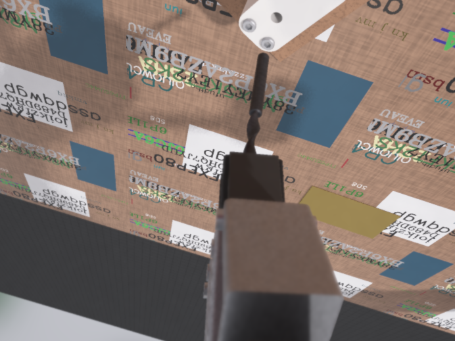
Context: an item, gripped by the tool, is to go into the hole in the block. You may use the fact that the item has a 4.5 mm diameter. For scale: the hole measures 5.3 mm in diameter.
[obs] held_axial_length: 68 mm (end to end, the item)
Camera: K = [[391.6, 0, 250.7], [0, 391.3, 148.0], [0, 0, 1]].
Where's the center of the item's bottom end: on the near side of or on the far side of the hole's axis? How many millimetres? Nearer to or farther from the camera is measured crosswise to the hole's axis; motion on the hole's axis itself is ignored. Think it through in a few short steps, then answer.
Leading end at [263, 56], hole at [276, 17]
Gap along the axis ≈ 28.0 mm
Pushed straight in, it lands at [276, 17]
Its miss has a component of 0.2 px to the near side
Scale that way ≈ 2.05 px/mm
Offset = 0.2 / 2.05 = 0.1 mm
Answer: Near side, 0.1 mm
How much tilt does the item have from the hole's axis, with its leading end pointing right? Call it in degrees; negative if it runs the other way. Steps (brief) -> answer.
Leading end at [263, 56]
30 mm back along its center line: [255, 113]
If it were straight, that would be at [246, 109]
The difference has a component of 9.8 px right
At about 2.93 px/mm, that's 9.8 / 2.93 = 3.3 mm
Its rear end leans asin(3.3 / 30) = 6° that way, so its leading end points left
Answer: -6
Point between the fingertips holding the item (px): [250, 170]
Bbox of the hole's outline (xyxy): [270, 12, 282, 23]
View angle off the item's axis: 40°
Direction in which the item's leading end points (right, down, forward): [0.11, -0.79, 0.60]
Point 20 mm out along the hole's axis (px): [267, 44]
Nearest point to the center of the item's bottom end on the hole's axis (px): [264, 56]
